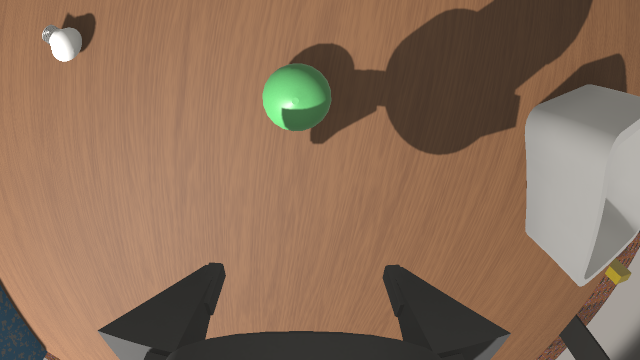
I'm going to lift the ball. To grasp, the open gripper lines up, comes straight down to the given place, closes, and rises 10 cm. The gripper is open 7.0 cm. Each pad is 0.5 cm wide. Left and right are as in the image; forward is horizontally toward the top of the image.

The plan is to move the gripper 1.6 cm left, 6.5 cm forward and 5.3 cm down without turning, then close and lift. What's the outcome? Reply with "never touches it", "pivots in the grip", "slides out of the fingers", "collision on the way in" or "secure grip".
secure grip
